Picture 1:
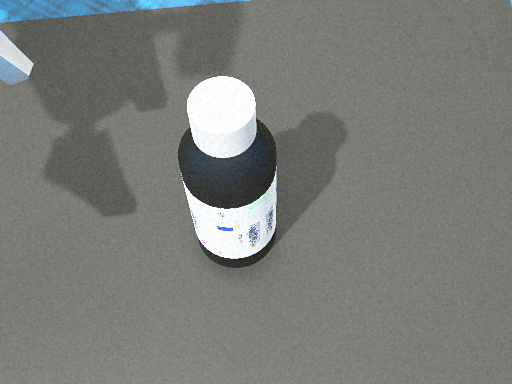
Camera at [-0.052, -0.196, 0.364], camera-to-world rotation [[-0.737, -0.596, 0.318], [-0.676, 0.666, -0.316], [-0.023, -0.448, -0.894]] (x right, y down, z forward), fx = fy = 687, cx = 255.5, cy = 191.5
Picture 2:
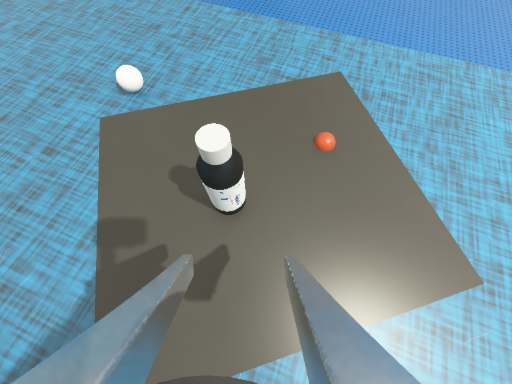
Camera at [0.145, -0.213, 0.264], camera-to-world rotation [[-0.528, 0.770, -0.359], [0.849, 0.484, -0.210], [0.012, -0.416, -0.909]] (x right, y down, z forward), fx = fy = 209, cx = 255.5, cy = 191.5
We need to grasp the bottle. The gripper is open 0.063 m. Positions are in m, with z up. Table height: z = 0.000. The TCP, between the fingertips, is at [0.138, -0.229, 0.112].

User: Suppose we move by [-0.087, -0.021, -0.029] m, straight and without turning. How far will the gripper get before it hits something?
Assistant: About 0.078 m

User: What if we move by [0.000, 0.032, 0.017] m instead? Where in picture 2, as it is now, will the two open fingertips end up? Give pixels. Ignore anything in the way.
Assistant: [229, 293] and [336, 292]

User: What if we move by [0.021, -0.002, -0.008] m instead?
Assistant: [174, 291] and [265, 291]

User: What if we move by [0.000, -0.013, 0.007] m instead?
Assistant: [175, 253] and [269, 253]

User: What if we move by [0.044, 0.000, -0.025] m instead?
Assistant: [164, 322] and [251, 321]

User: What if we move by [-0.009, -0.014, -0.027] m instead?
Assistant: [194, 249] and [269, 249]

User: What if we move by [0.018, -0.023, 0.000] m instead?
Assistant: [149, 269] and [241, 269]

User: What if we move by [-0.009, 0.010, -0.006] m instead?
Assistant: [213, 262] and [300, 262]
